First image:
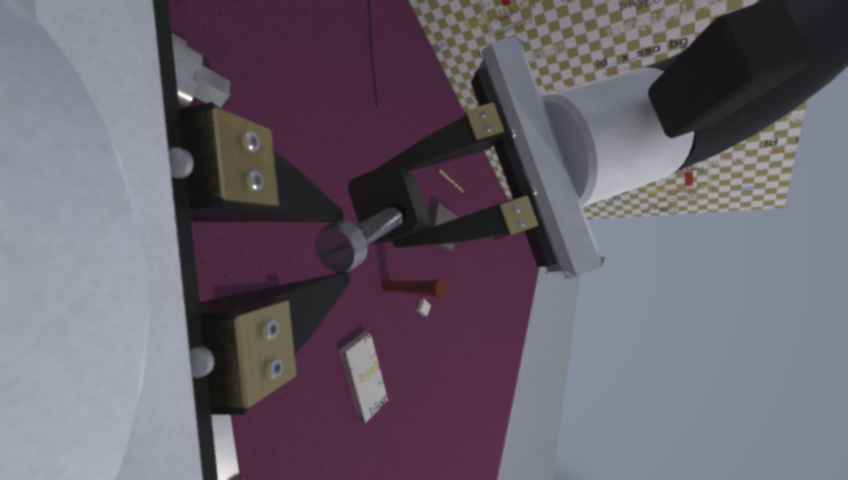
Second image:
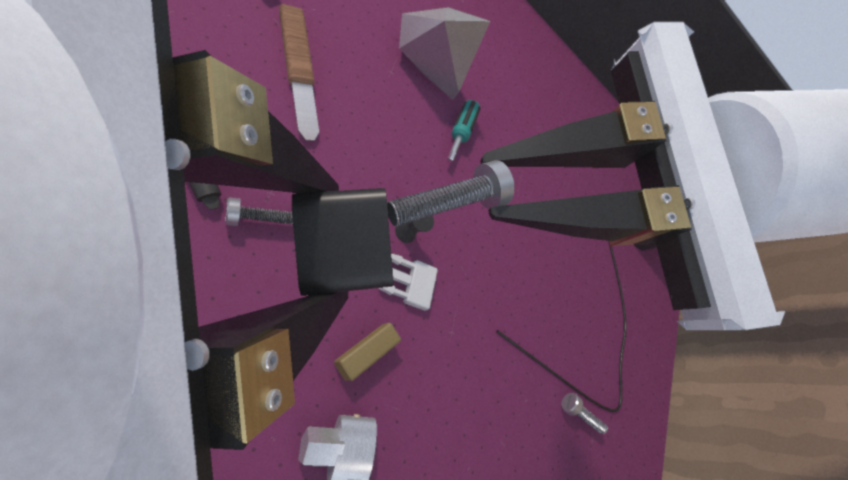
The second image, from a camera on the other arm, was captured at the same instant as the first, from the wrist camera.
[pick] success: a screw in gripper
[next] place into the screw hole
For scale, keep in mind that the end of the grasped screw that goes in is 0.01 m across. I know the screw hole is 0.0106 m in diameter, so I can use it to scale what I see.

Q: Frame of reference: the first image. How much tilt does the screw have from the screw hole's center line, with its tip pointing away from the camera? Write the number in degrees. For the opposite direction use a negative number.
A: -7
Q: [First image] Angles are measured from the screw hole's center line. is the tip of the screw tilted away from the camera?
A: no
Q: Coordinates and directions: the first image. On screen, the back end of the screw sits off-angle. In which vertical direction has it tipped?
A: Down
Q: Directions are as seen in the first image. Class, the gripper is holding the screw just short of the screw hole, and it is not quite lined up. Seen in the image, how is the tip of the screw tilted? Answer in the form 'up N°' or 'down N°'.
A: up 17°
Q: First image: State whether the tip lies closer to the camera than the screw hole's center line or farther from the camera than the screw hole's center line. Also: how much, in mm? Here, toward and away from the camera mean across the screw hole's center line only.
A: 0.5 mm farther
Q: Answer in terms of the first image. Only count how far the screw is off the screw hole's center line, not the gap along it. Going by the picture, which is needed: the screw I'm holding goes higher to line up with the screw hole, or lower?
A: higher
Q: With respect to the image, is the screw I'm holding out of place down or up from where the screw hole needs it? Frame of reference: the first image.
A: down
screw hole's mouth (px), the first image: (395, 214)
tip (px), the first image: (393, 217)
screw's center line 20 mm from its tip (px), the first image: (373, 228)
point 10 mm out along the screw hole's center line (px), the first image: (389, 213)
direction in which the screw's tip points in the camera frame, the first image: [0.36, -0.30, 0.88]
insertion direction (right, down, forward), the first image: [0.23, -0.03, 0.97]
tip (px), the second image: (391, 214)
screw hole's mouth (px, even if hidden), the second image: (386, 217)
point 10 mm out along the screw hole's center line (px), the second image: (413, 215)
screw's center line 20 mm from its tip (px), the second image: (438, 200)
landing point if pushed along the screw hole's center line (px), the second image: (386, 214)
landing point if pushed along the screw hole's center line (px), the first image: (394, 217)
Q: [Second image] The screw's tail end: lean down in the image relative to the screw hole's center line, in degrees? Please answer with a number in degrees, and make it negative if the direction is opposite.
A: -11
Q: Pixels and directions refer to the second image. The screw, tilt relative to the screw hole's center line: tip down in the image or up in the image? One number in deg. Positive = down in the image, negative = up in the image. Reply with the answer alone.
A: 11
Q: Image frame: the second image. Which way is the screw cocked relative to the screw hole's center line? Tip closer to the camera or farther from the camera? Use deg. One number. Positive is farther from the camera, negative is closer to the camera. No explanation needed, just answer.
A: -15
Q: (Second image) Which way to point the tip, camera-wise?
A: Away from the camera.
